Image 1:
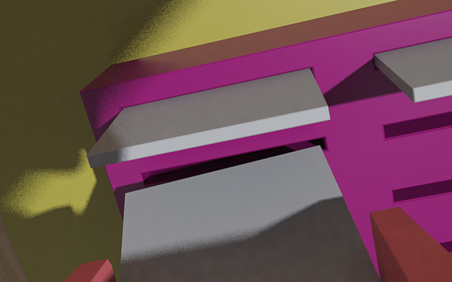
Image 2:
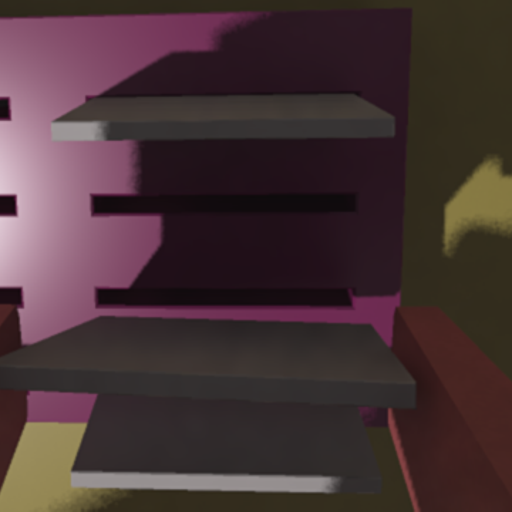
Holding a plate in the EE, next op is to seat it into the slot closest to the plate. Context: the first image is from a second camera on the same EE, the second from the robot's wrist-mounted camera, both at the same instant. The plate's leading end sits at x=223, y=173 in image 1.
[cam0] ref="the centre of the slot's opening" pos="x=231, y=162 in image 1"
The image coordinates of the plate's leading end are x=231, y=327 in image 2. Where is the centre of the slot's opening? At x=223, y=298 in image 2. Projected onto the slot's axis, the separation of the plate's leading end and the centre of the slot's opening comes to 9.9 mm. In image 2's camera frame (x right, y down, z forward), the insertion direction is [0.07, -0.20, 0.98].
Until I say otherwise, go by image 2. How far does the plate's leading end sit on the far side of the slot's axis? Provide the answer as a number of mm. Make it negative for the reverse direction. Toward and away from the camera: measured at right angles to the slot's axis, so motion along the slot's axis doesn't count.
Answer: +1.7
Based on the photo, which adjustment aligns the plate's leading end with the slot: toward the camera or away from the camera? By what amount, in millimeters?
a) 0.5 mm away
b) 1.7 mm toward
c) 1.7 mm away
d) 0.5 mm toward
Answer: b
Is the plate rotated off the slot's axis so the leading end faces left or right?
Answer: Right
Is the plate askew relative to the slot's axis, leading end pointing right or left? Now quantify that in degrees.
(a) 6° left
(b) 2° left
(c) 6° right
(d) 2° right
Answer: c
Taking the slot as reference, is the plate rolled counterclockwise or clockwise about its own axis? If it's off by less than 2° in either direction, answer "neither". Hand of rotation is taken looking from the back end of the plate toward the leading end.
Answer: neither
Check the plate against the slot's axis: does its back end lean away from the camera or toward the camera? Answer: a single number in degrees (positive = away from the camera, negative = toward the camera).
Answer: -16
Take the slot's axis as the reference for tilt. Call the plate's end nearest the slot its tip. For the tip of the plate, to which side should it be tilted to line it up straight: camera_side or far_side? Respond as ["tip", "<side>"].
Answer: ["tip", "camera_side"]
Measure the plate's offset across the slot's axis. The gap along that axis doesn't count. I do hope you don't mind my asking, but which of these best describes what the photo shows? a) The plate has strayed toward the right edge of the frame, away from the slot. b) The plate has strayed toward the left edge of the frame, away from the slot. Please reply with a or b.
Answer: a
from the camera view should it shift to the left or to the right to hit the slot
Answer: to the left
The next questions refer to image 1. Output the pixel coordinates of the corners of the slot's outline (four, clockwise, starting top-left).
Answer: x=140, y=174, x=324, y=138, x=326, y=150, x=144, y=186
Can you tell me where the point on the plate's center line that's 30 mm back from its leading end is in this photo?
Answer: x=239, y=268
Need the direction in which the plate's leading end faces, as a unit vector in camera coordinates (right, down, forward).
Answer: [-0.11, -0.57, 0.81]
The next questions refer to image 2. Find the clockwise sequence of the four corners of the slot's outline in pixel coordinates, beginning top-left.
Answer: x=96, y=289, x=353, y=289, x=353, y=307, x=97, y=306
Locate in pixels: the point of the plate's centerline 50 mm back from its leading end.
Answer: x=190, y=383
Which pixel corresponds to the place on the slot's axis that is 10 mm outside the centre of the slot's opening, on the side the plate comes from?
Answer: x=223, y=318
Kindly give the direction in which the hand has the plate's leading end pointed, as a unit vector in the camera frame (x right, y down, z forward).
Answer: [0.16, 0.08, 0.98]
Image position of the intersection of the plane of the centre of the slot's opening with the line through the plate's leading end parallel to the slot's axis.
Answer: x=231, y=306
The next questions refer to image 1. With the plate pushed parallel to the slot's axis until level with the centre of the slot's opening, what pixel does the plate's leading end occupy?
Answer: x=225, y=157
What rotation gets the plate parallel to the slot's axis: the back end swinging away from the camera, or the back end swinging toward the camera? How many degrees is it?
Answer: Toward, 14°
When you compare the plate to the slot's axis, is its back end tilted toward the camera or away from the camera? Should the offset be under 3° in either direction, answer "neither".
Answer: Away
